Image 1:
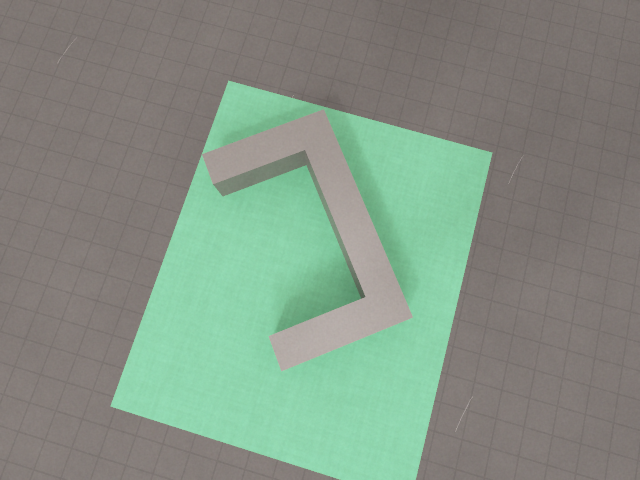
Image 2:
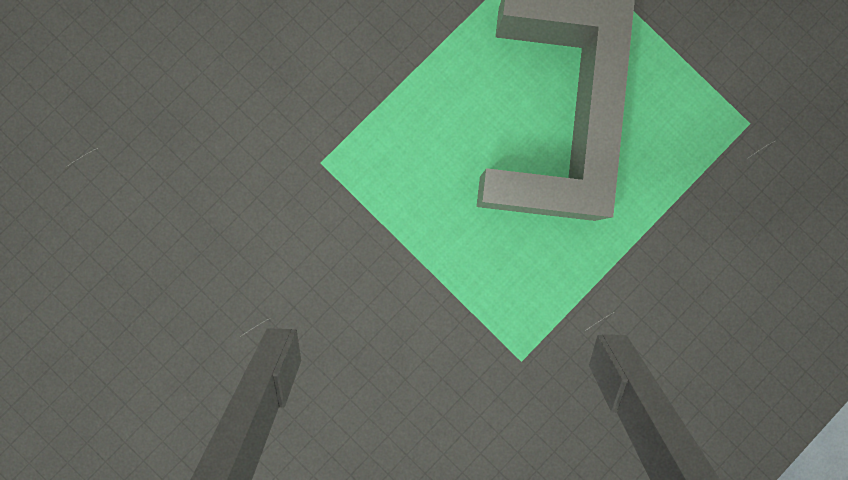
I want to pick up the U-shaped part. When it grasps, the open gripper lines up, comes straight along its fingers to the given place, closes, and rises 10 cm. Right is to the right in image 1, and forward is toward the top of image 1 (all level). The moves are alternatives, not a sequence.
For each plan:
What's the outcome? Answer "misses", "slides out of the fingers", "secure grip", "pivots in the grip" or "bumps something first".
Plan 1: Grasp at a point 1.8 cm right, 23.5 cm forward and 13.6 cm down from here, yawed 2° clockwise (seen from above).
misses
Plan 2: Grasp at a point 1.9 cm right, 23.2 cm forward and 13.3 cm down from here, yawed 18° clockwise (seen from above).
misses
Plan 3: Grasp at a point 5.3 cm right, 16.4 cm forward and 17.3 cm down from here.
secure grip
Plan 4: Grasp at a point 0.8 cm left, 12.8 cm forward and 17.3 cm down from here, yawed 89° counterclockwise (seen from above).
bumps something first
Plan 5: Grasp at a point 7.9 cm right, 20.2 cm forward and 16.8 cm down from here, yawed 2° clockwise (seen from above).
bumps something first
